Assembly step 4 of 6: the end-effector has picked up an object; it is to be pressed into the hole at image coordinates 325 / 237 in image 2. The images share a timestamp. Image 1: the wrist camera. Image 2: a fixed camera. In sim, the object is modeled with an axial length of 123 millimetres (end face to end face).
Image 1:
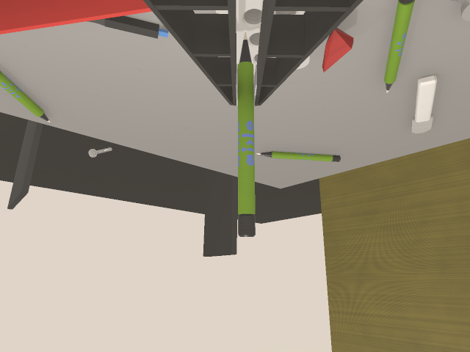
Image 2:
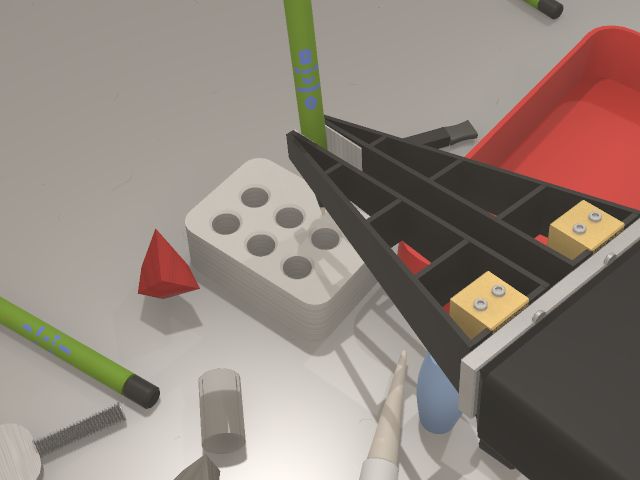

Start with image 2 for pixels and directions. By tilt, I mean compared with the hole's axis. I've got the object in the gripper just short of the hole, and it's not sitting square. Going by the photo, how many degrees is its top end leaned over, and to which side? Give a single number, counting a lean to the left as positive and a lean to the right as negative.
6.3°

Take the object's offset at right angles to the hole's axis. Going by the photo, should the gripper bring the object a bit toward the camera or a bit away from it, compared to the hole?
A bit toward the camera, 8.5 mm.

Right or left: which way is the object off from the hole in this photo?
It's off to the left.

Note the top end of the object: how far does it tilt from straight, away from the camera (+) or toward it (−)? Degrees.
6.0°

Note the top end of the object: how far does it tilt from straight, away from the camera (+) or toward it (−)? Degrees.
6.0°

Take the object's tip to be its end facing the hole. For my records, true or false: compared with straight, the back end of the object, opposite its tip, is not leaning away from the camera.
False
